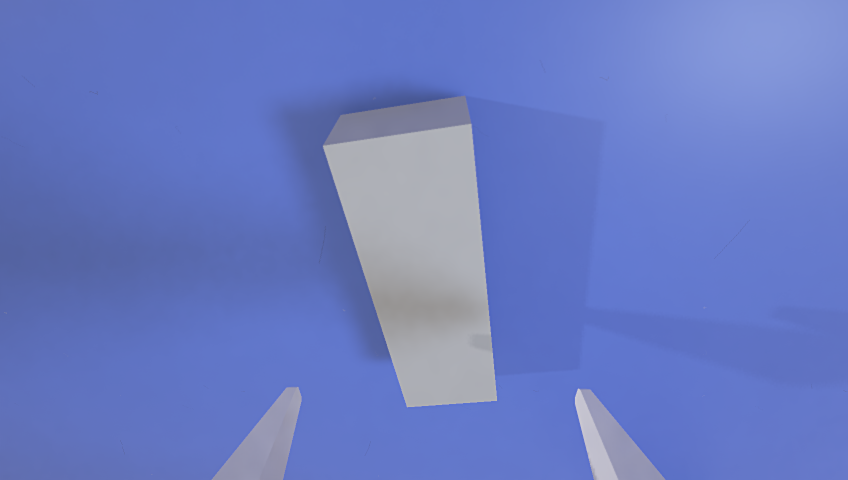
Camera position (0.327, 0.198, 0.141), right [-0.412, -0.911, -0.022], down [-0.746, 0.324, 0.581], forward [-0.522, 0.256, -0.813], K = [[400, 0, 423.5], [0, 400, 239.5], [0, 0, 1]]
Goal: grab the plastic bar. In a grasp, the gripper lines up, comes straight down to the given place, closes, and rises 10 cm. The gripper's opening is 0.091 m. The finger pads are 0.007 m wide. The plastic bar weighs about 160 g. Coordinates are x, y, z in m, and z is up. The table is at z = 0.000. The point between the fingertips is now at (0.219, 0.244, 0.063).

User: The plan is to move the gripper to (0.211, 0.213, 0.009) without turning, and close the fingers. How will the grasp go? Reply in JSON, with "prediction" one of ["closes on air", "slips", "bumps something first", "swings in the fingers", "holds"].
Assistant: {"prediction": "bumps something first"}
